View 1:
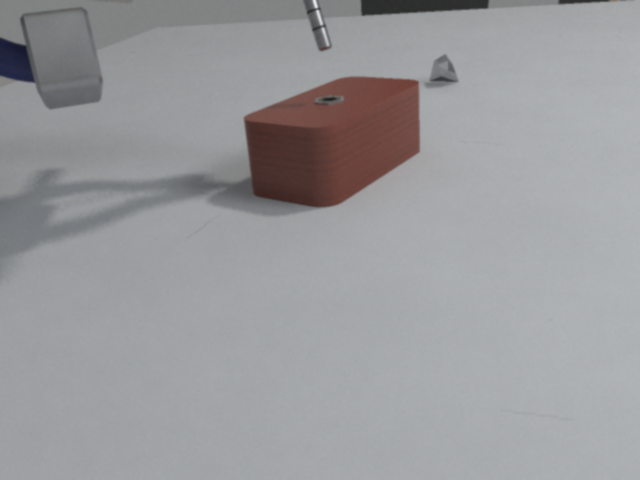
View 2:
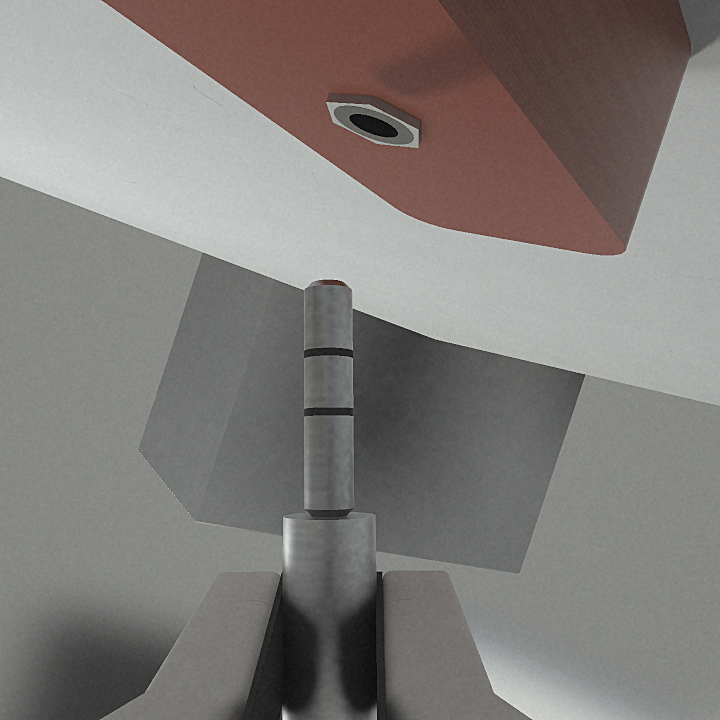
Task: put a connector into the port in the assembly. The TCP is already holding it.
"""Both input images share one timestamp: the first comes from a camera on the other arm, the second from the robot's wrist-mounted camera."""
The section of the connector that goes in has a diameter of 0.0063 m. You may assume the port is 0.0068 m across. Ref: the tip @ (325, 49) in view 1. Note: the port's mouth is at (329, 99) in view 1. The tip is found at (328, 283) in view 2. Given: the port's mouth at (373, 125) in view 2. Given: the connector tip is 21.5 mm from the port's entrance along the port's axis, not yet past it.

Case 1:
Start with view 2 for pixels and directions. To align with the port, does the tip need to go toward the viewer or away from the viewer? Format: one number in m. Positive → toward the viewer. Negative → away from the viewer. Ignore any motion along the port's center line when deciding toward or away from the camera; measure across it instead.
0.000
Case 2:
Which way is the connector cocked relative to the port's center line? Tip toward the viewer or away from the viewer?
away
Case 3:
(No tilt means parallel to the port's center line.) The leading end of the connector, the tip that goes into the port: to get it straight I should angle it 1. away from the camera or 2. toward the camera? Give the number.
2
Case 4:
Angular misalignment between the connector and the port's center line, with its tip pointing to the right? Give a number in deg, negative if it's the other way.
-18
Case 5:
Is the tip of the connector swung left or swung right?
It's swung left.
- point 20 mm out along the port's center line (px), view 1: (326, 53)
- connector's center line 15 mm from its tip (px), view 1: (315, 15)
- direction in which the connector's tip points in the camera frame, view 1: [0.31, 0.94, 0.15]
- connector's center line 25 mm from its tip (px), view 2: (329, 475)
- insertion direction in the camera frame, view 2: [0.31, -0.95, 0.00]
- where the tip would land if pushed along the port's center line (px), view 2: (379, 128)
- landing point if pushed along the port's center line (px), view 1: (329, 98)
